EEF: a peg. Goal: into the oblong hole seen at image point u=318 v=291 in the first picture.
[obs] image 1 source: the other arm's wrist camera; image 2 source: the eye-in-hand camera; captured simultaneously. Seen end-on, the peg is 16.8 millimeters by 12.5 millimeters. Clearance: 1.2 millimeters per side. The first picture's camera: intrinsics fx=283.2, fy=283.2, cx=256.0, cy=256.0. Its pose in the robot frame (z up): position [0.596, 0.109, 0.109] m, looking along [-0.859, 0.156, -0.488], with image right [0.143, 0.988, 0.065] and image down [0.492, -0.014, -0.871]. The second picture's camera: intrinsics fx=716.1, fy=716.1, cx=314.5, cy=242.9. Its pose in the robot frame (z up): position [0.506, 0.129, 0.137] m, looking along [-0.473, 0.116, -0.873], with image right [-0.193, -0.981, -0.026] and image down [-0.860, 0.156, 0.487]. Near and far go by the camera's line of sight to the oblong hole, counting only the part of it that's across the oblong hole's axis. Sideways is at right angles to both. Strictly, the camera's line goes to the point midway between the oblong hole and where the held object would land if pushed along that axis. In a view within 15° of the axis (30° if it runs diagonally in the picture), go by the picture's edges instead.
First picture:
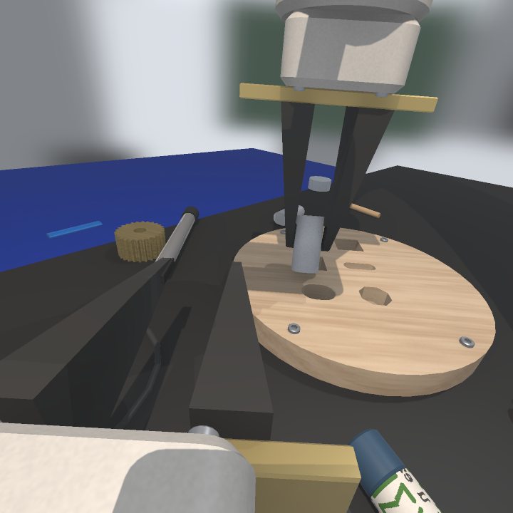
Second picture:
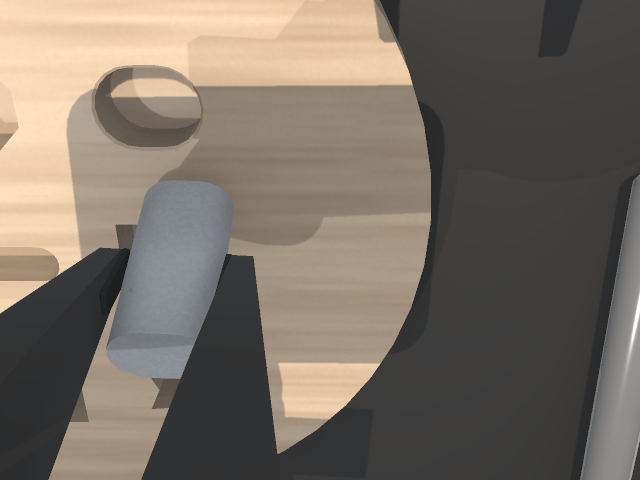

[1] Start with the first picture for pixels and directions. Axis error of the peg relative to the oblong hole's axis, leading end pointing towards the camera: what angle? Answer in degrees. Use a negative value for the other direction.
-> +18
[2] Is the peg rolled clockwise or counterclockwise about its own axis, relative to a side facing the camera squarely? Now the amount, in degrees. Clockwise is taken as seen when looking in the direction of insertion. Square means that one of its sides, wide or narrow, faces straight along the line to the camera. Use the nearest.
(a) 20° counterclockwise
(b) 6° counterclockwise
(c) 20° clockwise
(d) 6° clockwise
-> b
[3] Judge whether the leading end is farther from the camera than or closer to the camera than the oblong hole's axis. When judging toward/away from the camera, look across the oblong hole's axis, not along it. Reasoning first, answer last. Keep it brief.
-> The first picture: leading end at (304, 270), oblong hole at (318, 291)
The second picture: leading end at (189, 205), oblong hole at (147, 109)
Let g be the gap along the axis, d the offset away from the first picture's camera, and s the offset to the right in the first picture
s ≈ -10.2 mm
In the first picture it looks 10.7 mm out along the axis: 0.83 g + 0.56 d + 0.02 s = 10.7
In the second picture it looks 10.1 mm out along the axis: 0.4 g + 0.82 d + 0.41 s = 10.1
Solving: g = 2.1 mm, d = 16.4 mm
Final answer: farther
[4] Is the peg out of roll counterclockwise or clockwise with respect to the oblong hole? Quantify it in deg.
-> clockwise, 3°
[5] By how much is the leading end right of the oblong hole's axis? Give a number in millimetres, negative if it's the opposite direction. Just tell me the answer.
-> -10.2
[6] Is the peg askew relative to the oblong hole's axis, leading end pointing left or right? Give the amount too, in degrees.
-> right, 5°
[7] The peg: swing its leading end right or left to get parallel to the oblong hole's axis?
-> left
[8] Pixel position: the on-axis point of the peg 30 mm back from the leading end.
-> (309, 222)
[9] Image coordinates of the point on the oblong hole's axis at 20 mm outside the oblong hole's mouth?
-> (324, 261)
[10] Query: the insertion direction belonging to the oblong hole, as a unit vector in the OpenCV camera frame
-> [-0.07, 0.87, 0.49]
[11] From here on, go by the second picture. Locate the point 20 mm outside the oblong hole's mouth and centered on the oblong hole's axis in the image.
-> (117, 150)
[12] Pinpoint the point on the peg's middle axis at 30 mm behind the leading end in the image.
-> (164, 335)
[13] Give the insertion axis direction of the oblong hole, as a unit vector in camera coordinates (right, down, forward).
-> [0.03, -0.49, 0.87]
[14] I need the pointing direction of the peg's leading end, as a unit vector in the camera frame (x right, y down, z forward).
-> [0.01, -0.74, 0.68]
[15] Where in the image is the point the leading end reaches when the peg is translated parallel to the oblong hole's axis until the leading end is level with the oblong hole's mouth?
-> (191, 200)
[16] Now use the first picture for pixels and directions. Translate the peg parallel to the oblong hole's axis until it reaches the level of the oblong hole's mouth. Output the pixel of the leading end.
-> (304, 273)
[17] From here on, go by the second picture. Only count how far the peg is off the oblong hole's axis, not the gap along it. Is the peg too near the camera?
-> No
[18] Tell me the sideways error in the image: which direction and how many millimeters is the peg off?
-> Right, 14.7 mm
